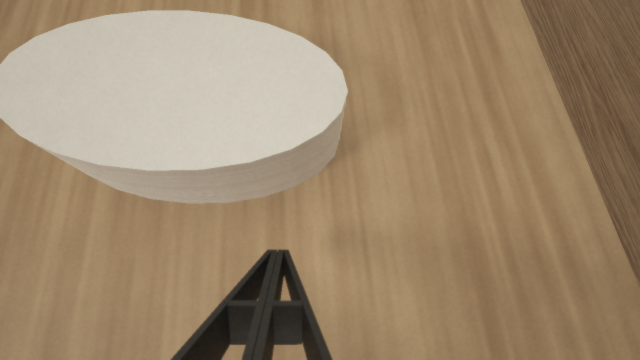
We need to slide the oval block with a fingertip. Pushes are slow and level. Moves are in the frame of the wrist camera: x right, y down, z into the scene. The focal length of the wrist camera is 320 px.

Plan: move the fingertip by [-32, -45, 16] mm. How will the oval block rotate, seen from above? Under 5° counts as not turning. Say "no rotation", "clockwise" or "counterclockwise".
no rotation

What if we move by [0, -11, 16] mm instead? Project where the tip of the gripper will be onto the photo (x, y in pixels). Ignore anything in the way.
[284, 217]

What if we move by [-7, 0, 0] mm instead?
[254, 261]

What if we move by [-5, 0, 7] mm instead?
[265, 255]
